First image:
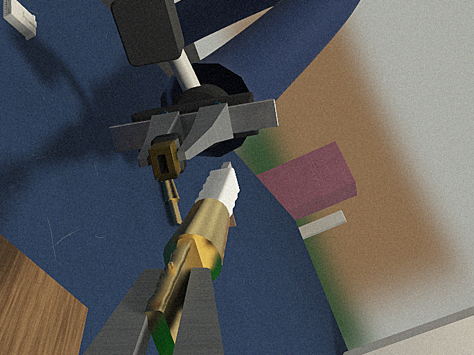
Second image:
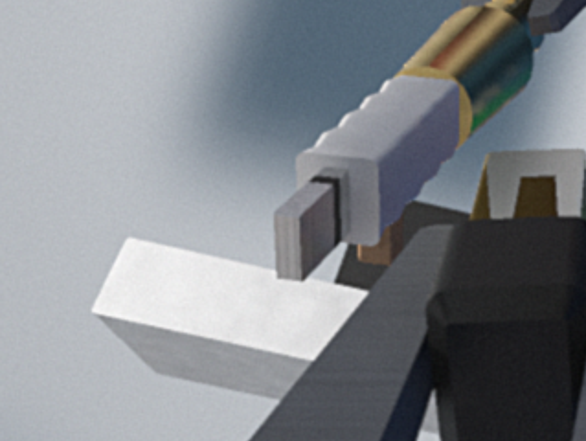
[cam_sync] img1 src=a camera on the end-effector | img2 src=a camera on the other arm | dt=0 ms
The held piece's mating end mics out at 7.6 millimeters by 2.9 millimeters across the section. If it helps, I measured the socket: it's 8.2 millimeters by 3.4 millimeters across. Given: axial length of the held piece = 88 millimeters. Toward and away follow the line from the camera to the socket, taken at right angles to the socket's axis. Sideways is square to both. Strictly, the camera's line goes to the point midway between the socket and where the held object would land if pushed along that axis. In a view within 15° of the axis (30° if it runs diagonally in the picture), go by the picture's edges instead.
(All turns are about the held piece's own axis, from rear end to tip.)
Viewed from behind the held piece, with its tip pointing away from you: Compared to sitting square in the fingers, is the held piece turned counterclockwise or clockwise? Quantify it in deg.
Counterclockwise, 12°
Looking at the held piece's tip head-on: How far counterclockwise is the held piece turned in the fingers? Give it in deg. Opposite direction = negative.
-12
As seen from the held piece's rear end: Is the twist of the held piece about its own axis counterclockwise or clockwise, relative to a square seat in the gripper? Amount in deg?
Counterclockwise, 12°
